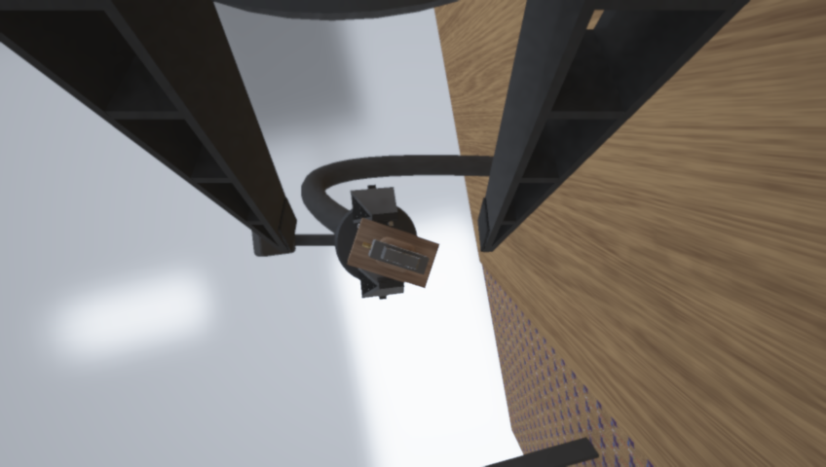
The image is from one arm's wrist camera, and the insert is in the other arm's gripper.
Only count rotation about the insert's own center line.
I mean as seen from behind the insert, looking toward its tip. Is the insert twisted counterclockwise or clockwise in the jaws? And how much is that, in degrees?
Counterclockwise, 24 degrees
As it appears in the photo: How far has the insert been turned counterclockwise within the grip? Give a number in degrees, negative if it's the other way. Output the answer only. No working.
-24
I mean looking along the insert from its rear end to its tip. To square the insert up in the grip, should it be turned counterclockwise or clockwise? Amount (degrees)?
Clockwise, 24 degrees
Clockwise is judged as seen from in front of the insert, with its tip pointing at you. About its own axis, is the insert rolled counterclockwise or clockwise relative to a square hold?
Clockwise
